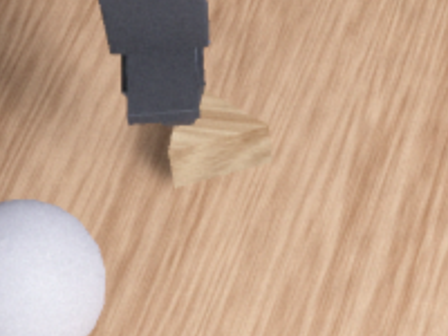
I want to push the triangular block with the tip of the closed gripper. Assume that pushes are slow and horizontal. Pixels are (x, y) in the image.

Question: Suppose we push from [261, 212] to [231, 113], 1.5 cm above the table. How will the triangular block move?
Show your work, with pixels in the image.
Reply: In the image, it goes mostly up.
The center of mass is at [210, 136].
The push's line passes right of the center of mass.
Pushing up, right of the center of mass, turns it counterclockwise.
Answer: It slides, and turns counterclockwise by about 65° (seen from above).
